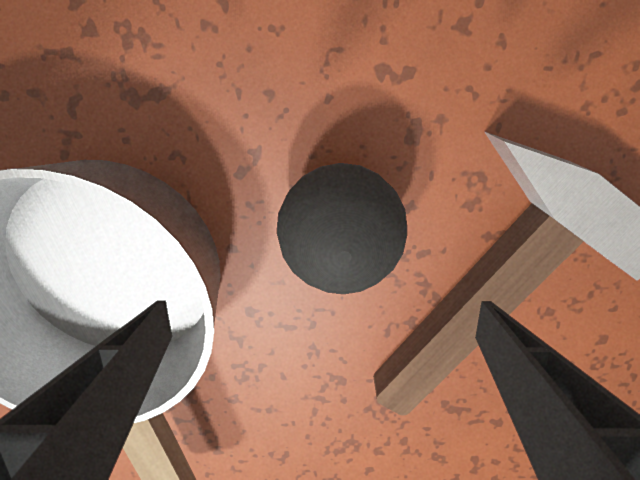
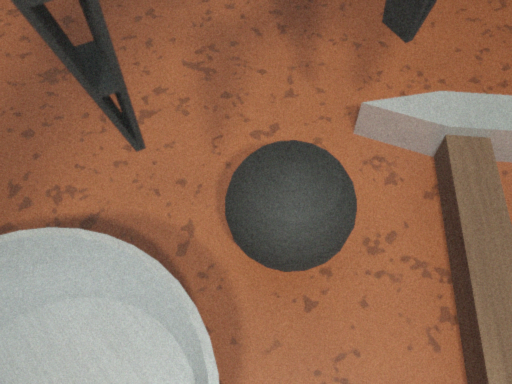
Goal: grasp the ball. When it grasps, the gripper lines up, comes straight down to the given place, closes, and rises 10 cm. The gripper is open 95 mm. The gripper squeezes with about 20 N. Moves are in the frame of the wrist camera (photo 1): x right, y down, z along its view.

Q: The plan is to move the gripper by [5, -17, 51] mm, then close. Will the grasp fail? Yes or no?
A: Yes
